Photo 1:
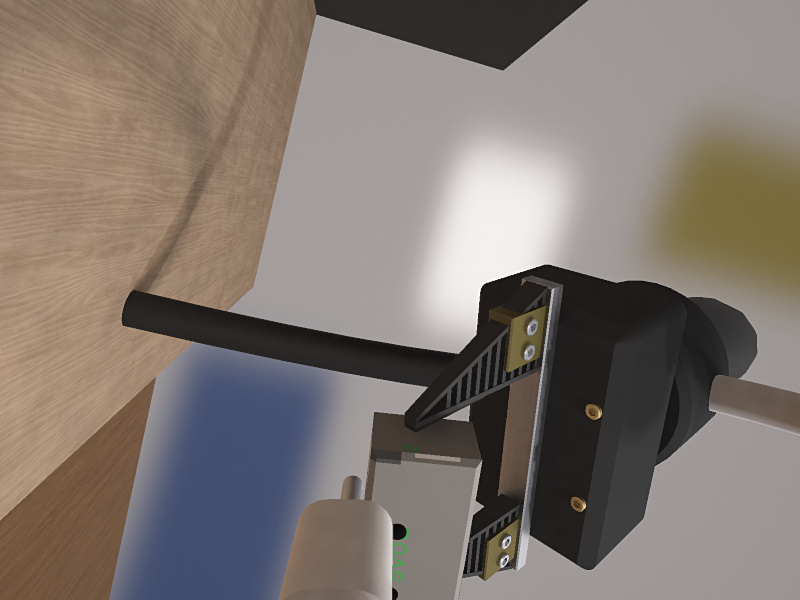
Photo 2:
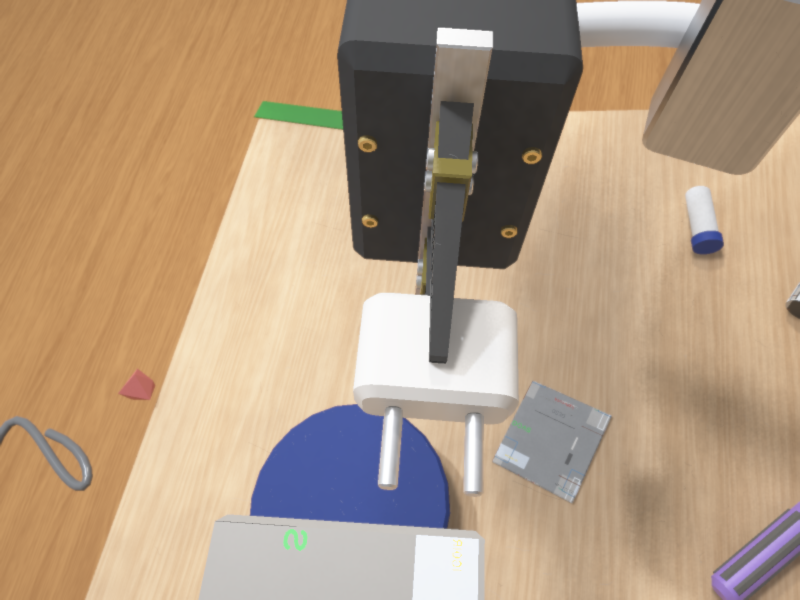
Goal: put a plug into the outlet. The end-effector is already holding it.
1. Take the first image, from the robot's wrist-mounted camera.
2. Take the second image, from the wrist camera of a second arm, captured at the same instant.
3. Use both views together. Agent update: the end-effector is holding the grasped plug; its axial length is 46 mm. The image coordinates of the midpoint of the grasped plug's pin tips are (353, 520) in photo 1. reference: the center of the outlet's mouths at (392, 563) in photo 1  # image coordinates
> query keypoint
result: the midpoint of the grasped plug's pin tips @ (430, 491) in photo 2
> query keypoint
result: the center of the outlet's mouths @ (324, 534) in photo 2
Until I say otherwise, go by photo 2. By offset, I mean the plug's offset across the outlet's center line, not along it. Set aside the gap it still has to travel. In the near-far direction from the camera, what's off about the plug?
It's too far from the camera.
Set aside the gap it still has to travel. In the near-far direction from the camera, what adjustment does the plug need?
Move it nearer the camera.
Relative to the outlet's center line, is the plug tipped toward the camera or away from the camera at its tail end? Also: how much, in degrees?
0 degrees
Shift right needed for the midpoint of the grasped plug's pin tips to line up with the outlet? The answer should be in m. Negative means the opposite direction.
-0.0214
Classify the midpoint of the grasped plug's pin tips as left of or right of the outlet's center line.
Right
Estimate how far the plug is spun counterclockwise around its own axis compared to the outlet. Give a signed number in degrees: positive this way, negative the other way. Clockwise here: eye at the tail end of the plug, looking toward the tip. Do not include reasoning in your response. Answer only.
+6
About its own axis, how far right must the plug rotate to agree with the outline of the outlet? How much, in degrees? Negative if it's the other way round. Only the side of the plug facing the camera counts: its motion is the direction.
-6
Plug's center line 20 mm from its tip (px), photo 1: (346, 583)
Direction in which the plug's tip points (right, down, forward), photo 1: [-0.01, -0.27, 0.96]
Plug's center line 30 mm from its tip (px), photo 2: (436, 365)
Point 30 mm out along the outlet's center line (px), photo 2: (342, 391)
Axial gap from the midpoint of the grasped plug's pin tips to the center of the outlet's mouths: 0.0118 m
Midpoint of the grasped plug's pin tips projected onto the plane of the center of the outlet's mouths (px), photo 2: (427, 548)
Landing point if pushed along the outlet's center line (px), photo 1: (356, 490)
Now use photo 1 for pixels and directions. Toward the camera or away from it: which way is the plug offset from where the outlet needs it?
Toward
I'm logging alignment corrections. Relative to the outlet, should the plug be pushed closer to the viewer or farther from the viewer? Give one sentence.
It should be pushed farther from the viewer.
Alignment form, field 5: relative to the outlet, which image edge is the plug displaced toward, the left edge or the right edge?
Left edge
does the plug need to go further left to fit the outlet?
no
